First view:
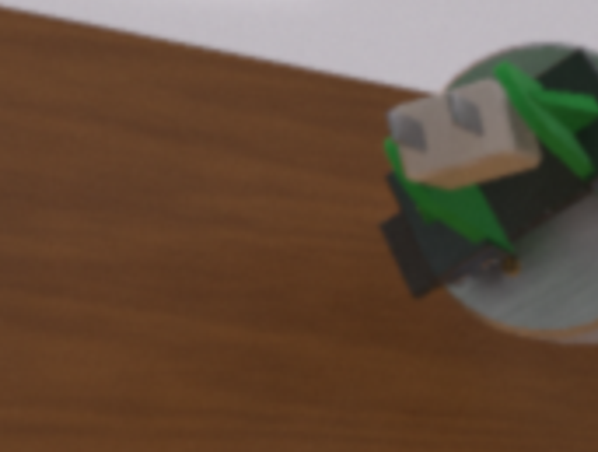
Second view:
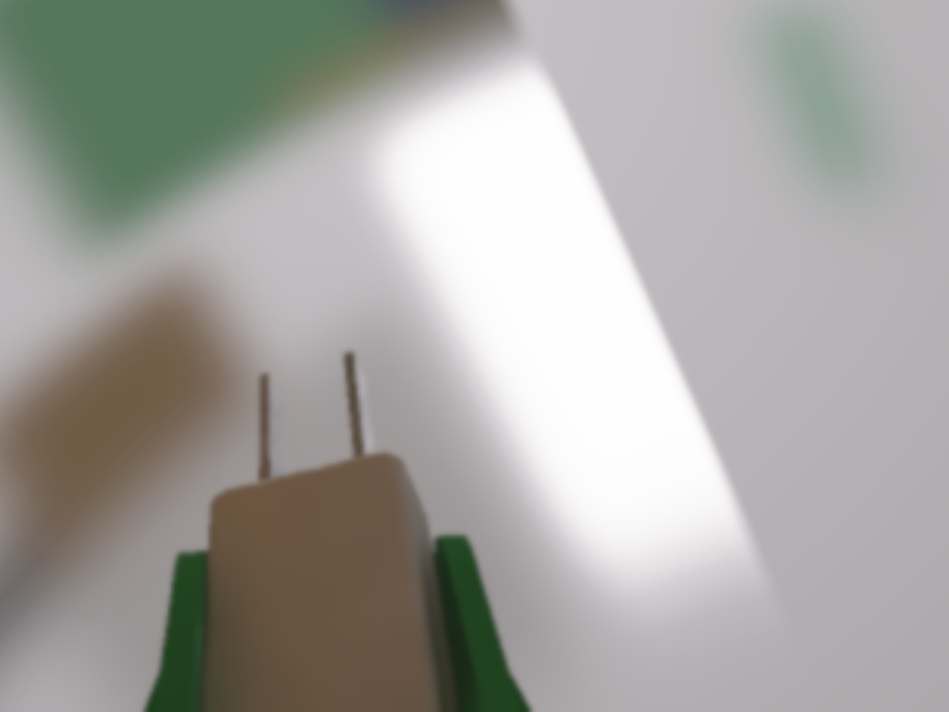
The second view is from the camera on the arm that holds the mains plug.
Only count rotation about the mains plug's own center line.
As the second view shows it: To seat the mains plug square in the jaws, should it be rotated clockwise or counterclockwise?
Clockwise

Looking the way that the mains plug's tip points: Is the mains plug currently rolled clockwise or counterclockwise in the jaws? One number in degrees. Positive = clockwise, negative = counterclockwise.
-16.6

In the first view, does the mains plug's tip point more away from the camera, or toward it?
Toward
